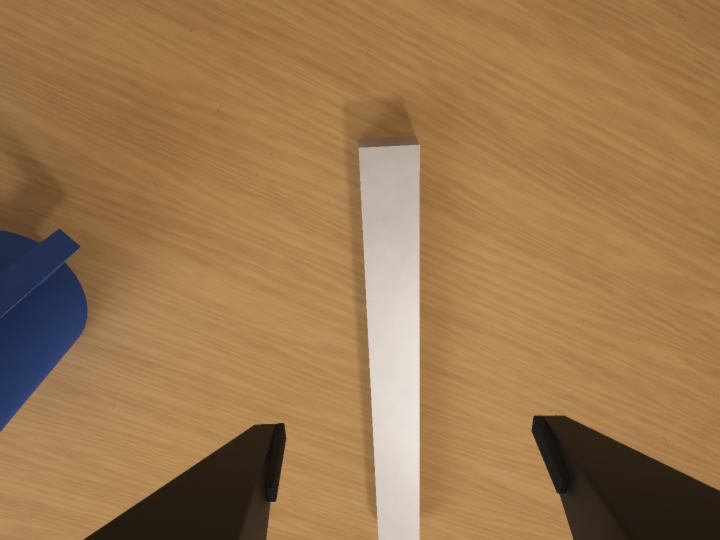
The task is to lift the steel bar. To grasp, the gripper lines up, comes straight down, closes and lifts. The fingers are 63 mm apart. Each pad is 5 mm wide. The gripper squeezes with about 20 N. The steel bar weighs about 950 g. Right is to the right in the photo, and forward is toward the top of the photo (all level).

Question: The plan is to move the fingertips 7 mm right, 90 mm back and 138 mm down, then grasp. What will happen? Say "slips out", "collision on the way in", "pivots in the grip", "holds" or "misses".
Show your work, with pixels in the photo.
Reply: Open fingertips: (337, 377) and (448, 373)
Their height above the table: 8 mm
Way in: clear.
The fingers overlap it by 10 mm from their tips.
Width at the pads: 26 mm
Once gripped, the pads press on it head-on.
Weight: about 950 g
Center of mass: (394, 374), 1 mm horizontally from the middle of where it's gripped
The pads can hold that.
Answer: holds
